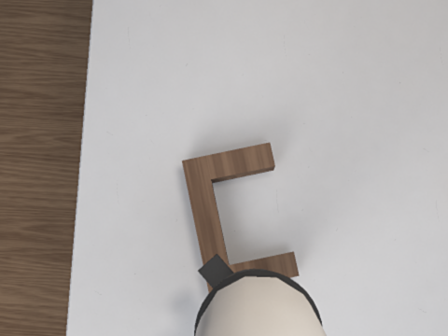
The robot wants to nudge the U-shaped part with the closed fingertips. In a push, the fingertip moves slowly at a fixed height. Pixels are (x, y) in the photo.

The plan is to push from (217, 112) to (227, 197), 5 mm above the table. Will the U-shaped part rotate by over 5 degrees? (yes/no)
no
